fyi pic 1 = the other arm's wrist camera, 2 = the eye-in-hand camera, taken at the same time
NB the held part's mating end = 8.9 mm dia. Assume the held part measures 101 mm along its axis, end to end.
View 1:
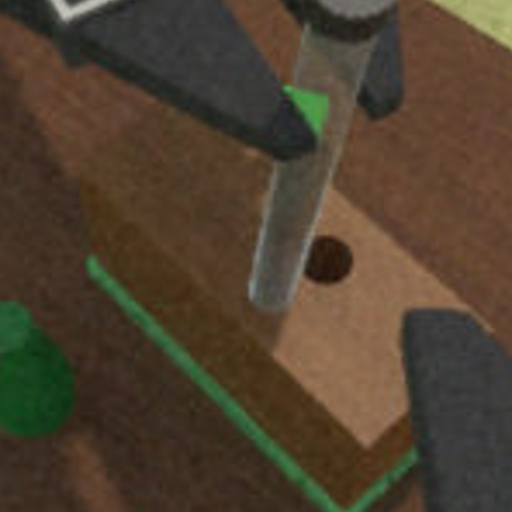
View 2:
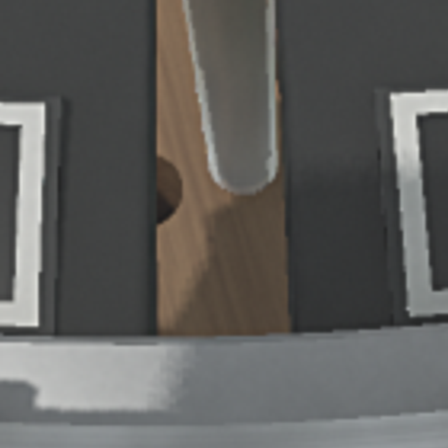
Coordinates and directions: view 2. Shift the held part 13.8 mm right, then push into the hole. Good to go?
Not yet. That move goes the wrong way. Swing the held part's upper end 4.5 degrees toward the camera, pivoting on its tip. Move the held part 13.8 mm left. Then guide it straight in.
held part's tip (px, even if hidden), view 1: [271, 292]
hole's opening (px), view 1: [325, 259]
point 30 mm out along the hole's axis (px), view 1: [338, 184]
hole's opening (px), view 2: [141, 189]
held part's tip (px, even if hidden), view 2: [243, 166]
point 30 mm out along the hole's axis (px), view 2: [119, 111]
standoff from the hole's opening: 2.8 mm
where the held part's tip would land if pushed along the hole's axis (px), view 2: [244, 172]
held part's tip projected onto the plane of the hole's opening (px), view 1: [270, 298]
